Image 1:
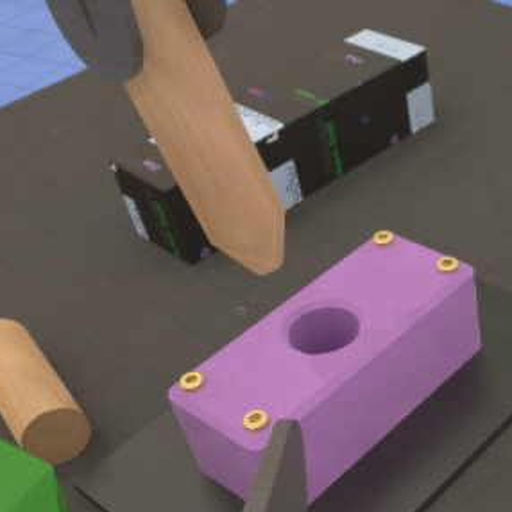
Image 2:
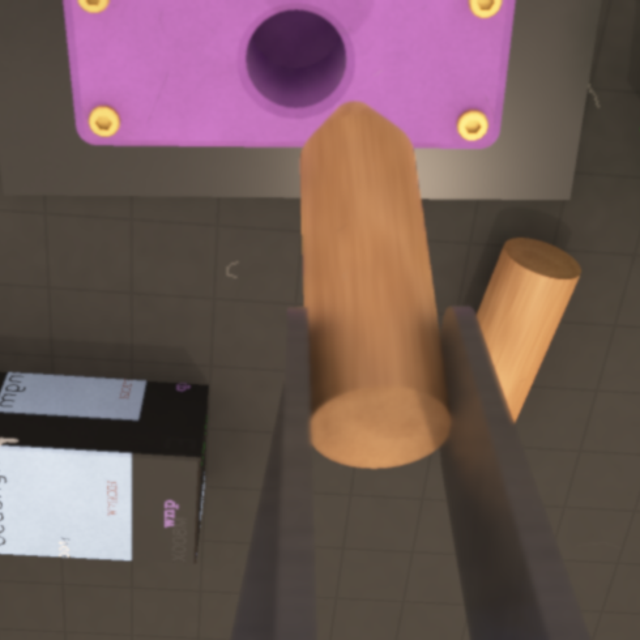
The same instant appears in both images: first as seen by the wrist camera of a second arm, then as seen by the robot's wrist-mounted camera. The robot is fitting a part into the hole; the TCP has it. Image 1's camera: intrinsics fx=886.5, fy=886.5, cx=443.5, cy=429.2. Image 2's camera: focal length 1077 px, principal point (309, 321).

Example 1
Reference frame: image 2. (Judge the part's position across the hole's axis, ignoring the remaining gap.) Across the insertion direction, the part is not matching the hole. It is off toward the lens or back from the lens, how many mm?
Back from the lens, 2.0 mm.
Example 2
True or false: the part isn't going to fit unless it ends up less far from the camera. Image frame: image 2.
True
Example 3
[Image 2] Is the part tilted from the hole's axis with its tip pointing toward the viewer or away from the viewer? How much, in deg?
toward, 18 deg
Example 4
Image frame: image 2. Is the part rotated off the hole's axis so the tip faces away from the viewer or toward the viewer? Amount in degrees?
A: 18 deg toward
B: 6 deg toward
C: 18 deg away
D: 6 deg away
A
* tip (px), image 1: (269, 267)
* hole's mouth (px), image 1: (322, 325)
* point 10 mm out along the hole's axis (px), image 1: (313, 291)
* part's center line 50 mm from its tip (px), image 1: (147, 31)
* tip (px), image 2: (353, 117)
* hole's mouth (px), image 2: (296, 62)
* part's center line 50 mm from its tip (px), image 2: (375, 375)
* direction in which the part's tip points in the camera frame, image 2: [-0.03, -0.76, 0.65]
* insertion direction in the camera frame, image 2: [-0.01, -0.53, 0.85]
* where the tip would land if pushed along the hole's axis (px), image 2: (347, 69)
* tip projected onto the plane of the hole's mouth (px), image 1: (292, 344)
